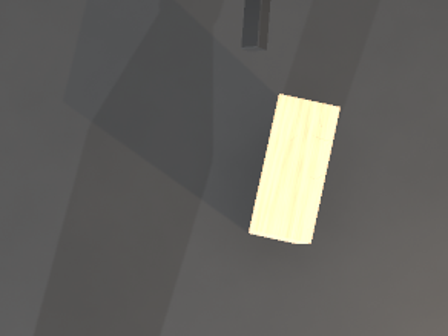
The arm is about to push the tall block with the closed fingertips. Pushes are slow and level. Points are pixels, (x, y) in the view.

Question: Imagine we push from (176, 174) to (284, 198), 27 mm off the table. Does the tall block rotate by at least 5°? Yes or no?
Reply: Yes

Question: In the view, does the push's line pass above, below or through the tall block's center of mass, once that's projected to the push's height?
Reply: Below it

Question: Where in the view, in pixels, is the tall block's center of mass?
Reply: (289, 177)

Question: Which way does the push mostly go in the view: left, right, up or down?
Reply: right
